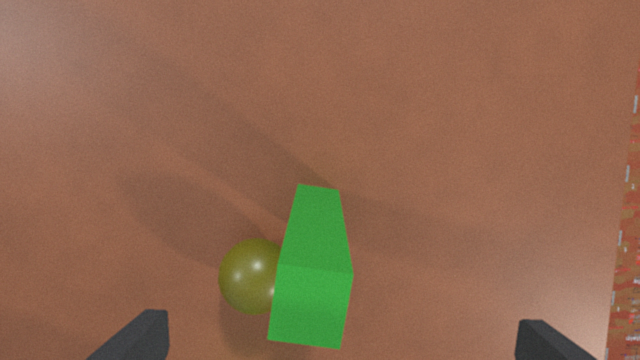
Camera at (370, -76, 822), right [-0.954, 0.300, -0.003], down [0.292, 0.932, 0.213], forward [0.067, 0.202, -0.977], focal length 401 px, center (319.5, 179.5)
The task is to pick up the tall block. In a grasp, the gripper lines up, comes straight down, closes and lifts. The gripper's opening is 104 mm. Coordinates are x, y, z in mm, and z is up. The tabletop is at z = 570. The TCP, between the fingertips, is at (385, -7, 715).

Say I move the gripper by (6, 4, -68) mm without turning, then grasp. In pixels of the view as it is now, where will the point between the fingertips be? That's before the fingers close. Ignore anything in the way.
(325, 259)

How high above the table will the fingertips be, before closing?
77 mm

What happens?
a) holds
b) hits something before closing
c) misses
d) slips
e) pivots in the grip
a

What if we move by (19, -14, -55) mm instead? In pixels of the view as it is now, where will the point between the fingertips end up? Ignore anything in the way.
(284, 241)

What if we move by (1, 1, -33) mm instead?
(335, 284)

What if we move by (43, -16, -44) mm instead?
(224, 263)

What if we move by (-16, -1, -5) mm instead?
(391, 307)

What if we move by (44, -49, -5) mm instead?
(150, 220)

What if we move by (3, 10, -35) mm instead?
(337, 305)
